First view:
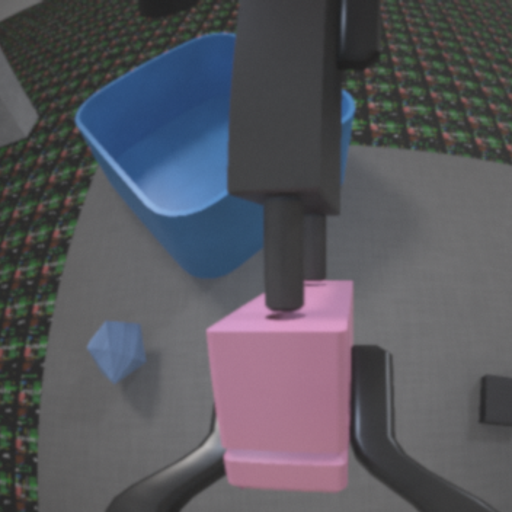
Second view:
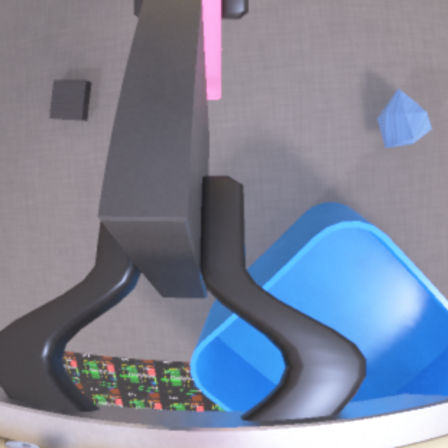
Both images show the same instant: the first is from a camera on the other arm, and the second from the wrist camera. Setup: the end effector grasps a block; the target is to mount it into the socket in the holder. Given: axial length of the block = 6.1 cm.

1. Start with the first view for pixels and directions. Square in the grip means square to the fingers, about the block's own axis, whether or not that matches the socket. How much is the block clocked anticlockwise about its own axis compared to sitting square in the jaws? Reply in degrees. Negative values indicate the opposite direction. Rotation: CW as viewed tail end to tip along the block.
0
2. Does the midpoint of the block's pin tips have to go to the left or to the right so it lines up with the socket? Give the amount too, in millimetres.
0.0 mm
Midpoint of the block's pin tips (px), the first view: (303, 291)
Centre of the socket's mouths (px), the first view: (303, 296)
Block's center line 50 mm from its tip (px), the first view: (307, 35)
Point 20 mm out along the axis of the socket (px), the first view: (303, 186)
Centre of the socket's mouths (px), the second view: (187, 36)
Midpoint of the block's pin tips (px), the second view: (187, 38)
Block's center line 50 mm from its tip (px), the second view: (172, 216)
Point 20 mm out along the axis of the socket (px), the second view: (182, 91)
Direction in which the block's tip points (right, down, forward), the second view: [-0.02, -0.88, 0.47]
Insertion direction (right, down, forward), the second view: [-0.02, -0.88, 0.47]
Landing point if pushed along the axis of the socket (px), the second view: (187, 36)
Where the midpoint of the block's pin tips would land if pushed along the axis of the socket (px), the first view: (303, 296)
